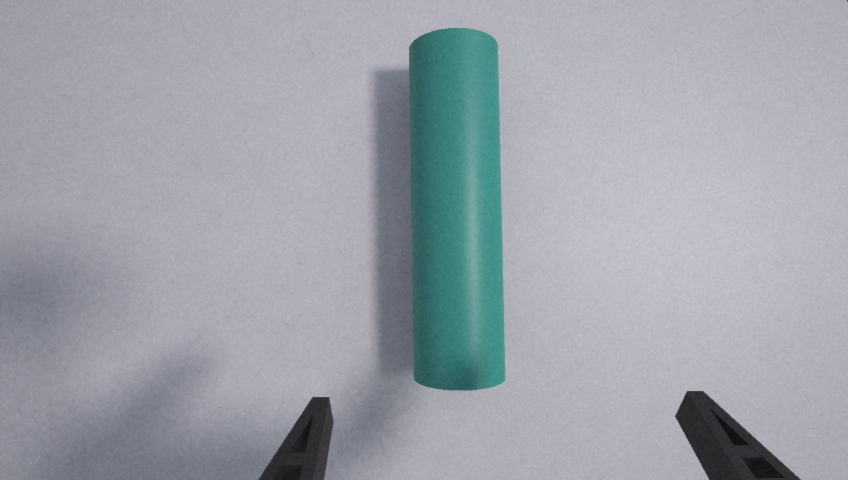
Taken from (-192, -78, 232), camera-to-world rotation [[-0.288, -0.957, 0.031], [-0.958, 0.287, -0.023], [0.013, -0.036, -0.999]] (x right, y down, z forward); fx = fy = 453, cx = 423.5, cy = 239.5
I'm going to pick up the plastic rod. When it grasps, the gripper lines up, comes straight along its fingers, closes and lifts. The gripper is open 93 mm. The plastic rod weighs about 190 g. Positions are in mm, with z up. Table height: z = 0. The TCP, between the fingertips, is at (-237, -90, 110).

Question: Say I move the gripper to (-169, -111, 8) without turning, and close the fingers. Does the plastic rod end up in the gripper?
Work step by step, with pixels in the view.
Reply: Open fingertips: (373, 193) and (560, 191)
Their height above the table: 8 mm
Way in: clear.
The fingers overlap it by 45 mm from their tips.
Width at the pads: 41 mm
Once gripped, the pads press on it head-on.
Weight: about 190 g
Center of mass: (456, 211)
The pads can hold that.
Answer: Yes.

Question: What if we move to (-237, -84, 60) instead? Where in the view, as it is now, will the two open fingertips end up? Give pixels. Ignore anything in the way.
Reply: (341, 369) and (589, 365)

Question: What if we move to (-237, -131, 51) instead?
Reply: (459, 328) and (691, 325)

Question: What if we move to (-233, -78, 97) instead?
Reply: (296, 390) and (611, 385)

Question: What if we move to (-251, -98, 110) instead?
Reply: (376, 449) and (725, 443)

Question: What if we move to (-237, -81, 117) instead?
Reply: (292, 429) and (663, 423)

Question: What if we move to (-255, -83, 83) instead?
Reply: (342, 441) and (628, 436)

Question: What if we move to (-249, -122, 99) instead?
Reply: (457, 404) and (773, 399)
